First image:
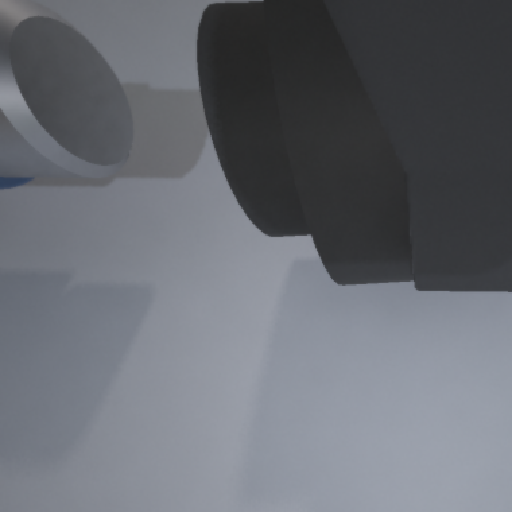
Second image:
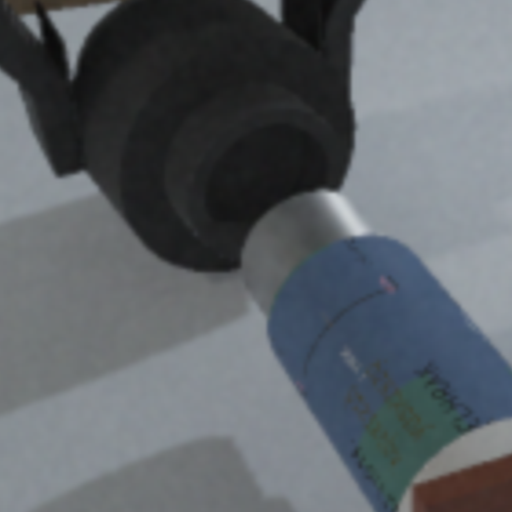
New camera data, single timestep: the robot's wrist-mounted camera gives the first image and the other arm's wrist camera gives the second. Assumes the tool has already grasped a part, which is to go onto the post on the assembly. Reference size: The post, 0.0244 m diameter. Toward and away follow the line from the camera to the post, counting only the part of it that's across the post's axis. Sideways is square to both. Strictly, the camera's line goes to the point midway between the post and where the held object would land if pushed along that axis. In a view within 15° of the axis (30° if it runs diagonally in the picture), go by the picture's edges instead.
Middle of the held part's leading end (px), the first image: (255, 136)
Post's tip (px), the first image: (82, 97)
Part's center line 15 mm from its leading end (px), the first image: (345, 132)
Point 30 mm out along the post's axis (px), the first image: (263, 99)
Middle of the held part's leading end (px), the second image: (267, 186)
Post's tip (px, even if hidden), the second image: (302, 246)
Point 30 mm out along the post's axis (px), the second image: (244, 168)
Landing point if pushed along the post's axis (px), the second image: (323, 260)
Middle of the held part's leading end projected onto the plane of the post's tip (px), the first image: (91, 134)
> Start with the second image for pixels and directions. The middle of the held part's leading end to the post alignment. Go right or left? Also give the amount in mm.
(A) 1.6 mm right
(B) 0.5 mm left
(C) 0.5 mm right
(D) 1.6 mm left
D
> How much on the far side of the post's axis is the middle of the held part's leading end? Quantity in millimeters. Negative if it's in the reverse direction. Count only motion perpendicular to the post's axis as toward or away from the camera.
5.2
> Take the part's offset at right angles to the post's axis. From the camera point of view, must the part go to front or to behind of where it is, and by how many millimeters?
To front, 5.2 mm
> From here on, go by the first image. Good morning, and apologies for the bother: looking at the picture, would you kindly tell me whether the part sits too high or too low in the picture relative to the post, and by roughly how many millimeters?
Too low, by 5.3 mm
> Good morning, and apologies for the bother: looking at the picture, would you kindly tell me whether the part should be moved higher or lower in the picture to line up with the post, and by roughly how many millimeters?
Higher, by 5.3 mm
